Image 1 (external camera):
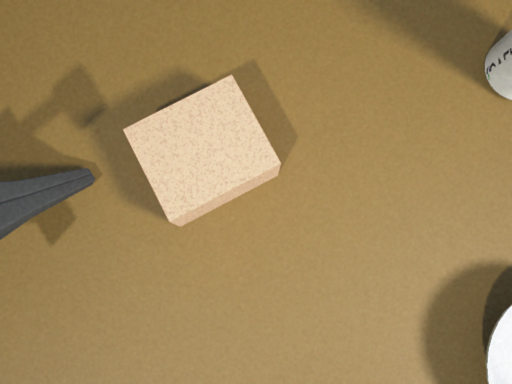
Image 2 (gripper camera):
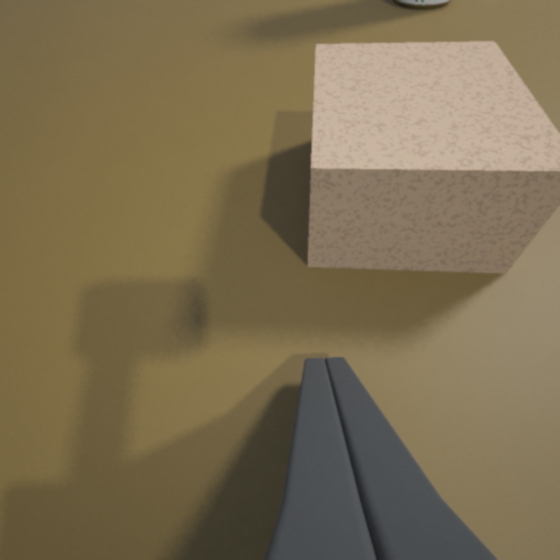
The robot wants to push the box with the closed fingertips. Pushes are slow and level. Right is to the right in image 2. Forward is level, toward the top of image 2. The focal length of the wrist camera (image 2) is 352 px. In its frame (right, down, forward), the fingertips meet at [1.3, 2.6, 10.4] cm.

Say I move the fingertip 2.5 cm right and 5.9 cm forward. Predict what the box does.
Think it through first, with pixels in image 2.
The push goes from [324, 367] to [376, 224].
In image 2, it goes mostly up.
The center of mass is at [404, 150]. Projected to the push's height, it's at [394, 185].
The push's line passes through the center of mass.
Pushing up, through the center of mass, slides it with almost no turn.
Answer: It slides along with almost no turn.

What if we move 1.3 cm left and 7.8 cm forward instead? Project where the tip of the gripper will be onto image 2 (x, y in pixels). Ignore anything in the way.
[280, 195]

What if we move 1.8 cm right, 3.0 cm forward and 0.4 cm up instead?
[370, 278]
